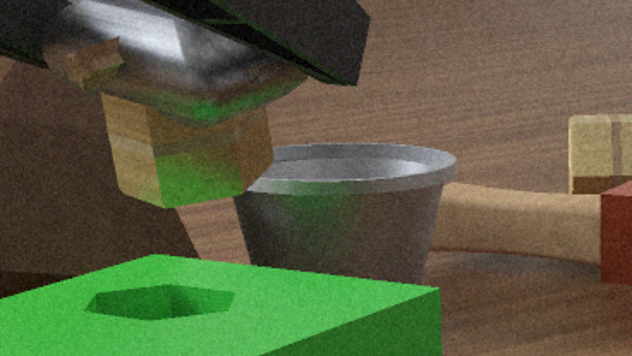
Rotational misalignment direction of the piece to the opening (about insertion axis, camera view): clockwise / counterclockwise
clockwise
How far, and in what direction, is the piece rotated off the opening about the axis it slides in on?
19 degrees clockwise
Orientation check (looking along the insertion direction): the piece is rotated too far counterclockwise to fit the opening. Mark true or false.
False
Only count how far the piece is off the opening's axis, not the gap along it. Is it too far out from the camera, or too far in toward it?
Too far in toward the camera, 3.7 mm.
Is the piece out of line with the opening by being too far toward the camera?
Yes
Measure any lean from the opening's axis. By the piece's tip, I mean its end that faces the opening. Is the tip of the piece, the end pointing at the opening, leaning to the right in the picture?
Yes
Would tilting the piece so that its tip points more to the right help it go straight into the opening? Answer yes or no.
no
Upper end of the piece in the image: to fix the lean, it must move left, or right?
right
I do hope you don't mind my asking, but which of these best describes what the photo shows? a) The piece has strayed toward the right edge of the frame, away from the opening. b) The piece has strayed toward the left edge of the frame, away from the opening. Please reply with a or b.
a
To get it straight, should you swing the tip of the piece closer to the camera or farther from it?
closer
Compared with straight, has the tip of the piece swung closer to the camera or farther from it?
farther
